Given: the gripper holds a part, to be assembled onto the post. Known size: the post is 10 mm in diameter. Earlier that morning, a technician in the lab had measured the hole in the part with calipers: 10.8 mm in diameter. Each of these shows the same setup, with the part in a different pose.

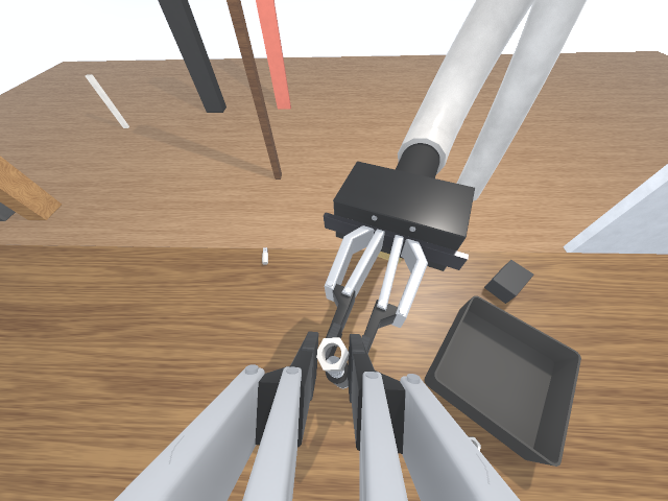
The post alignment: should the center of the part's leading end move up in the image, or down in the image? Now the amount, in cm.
down, 0.48 cm
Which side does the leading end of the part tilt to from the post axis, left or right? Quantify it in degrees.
right, 5°
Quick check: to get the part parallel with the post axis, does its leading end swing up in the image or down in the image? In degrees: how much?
0°
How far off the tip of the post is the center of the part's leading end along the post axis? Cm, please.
Hard to tell from nearly end-on: probably 0.00 to 0.60 cm. A side view would help.

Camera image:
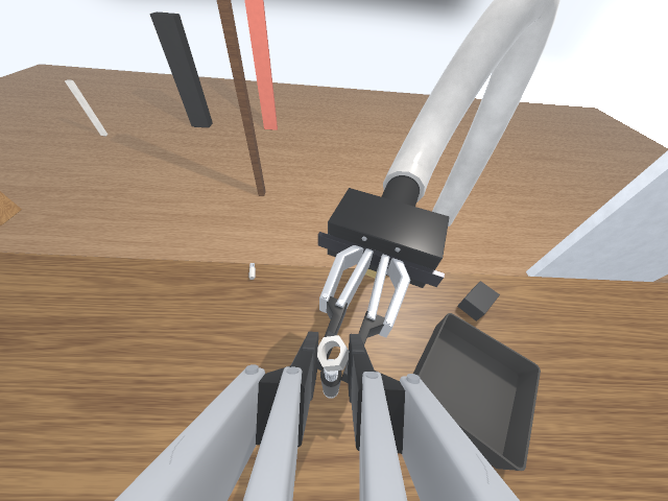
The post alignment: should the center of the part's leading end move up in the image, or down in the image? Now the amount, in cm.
down, 0.19 cm
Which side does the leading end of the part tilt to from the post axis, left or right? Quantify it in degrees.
right, 17°
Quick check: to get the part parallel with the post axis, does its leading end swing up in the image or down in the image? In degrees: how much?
up, 7°
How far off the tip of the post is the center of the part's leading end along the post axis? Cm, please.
Hard to tell from nearly end-on: probably 0.80 to 2.70 cm. A side view would help.

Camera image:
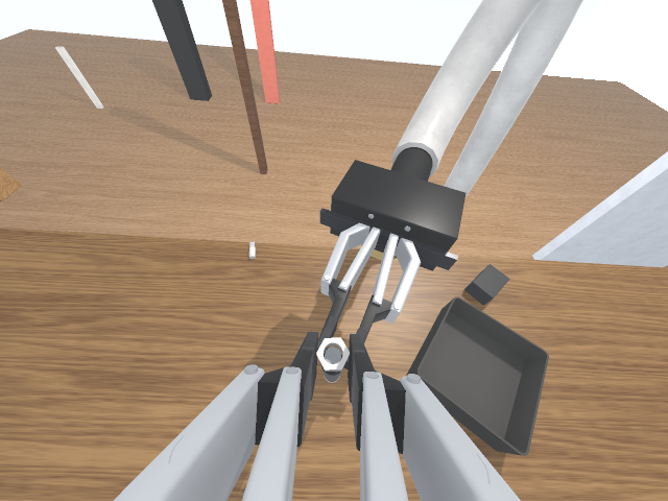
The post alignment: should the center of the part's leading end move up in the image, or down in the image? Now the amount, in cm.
0.00 cm
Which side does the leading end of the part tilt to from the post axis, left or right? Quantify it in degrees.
0°
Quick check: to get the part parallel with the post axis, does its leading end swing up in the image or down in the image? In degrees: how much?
0°
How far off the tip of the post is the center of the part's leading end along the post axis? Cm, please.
Hard to tell from nearly end-on: probably 0.00 to 0.60 cm. A side view would help.

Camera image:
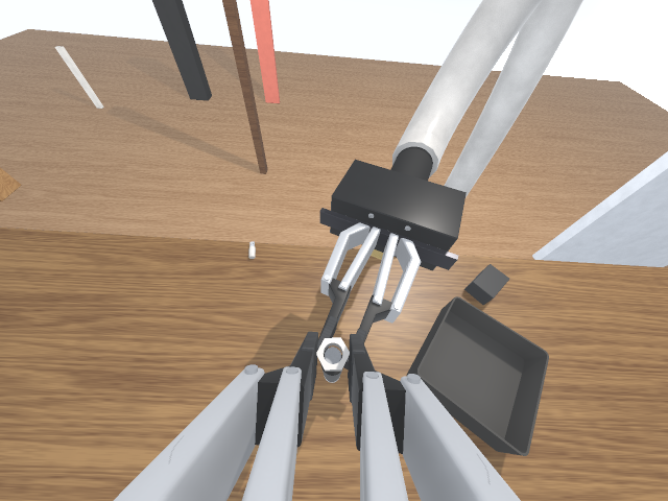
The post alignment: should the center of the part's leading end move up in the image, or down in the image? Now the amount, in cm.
down, 0.01 cm
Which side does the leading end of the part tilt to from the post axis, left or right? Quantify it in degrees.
0°
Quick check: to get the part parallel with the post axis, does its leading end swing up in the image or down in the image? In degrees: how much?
0°
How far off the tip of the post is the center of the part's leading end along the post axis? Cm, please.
Hard to tell from nearly end-on: probably 0.00 to 0.60 cm. A side view would help.

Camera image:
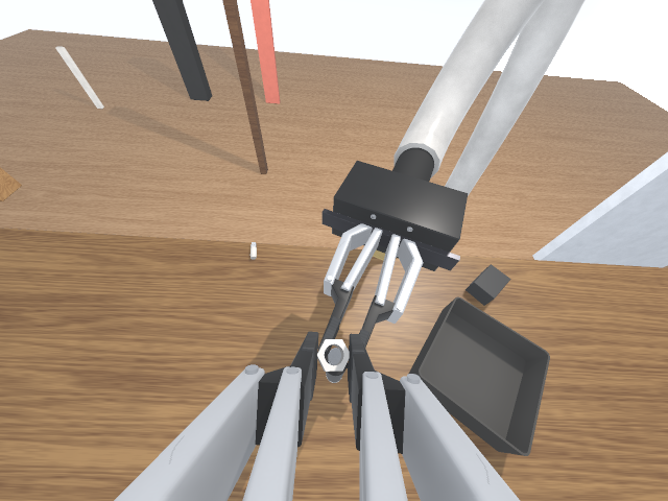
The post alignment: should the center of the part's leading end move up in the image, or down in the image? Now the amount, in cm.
down, 0.04 cm
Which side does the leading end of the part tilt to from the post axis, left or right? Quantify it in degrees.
left, 7°
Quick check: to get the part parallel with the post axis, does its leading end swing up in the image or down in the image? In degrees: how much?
down, 5°
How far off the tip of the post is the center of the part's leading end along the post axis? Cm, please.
Hard to tell from nearly end-on: probably 0.00 to 0.70 cm. A side view would help.

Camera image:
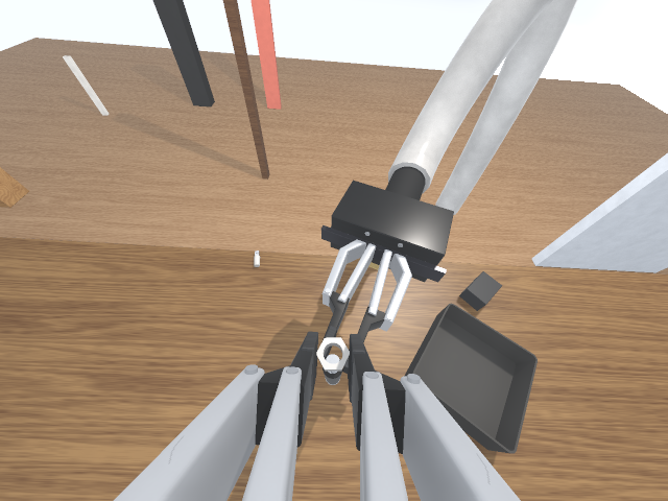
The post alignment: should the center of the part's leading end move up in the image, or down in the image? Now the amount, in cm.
up, 0.01 cm
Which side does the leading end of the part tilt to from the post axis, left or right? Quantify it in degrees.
0°
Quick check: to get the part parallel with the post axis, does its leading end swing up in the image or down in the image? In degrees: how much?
0°
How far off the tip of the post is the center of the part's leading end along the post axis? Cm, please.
Hard to tell from nearly end-on: probably 1.40 to 3.30 cm. A side view would help.
